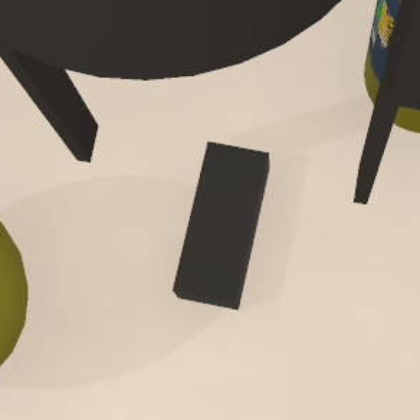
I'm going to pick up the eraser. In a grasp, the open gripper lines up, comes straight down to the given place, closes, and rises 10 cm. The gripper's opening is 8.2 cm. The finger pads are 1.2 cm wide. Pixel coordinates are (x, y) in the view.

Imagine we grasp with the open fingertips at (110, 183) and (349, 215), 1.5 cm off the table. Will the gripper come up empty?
Yes
